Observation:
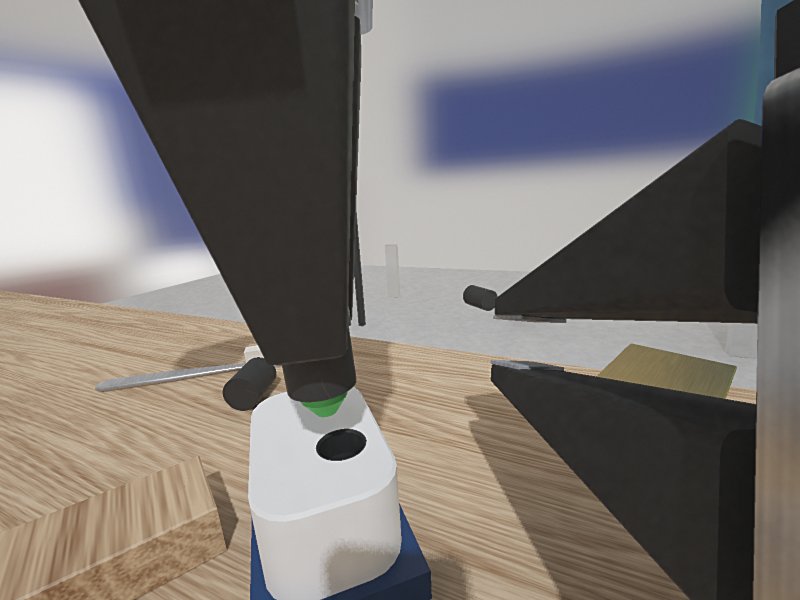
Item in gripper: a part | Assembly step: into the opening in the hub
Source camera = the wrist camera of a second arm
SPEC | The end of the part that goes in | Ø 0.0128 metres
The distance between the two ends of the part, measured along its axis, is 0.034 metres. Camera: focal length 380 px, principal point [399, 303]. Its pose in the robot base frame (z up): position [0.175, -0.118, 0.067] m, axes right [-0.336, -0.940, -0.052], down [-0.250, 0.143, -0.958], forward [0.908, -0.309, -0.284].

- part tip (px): [327, 411]
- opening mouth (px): [341, 443]
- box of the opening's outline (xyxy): [318, 430, 364, 459]
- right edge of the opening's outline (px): [363, 439]
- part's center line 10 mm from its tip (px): [321, 378]
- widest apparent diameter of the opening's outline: 46 px
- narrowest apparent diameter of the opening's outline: 28 px
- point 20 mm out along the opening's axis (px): [334, 381]
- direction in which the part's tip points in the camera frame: [0.11, 0.97, 0.24]
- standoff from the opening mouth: 11 mm
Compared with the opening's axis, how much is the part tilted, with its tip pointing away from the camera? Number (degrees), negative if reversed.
-3
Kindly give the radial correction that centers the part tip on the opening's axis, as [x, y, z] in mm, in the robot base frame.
[-0.3, -2.9, 0.0]
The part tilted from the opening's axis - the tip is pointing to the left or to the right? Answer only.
right
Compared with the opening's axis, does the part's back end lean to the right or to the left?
left
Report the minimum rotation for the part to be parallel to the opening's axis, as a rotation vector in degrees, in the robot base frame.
[2, -4, 0]
